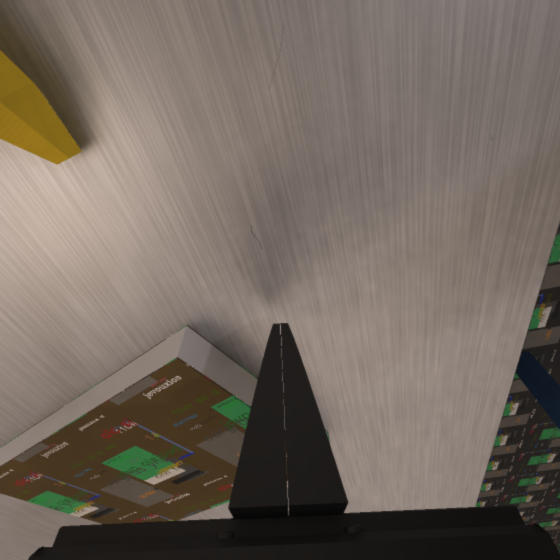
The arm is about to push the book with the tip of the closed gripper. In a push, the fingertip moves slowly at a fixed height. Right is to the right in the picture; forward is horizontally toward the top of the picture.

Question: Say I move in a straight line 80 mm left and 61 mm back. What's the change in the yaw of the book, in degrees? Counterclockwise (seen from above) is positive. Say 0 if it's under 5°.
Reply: 14

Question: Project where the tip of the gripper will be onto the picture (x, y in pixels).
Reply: (142, 406)

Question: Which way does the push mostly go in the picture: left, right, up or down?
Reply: left

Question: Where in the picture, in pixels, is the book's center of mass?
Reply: (156, 457)
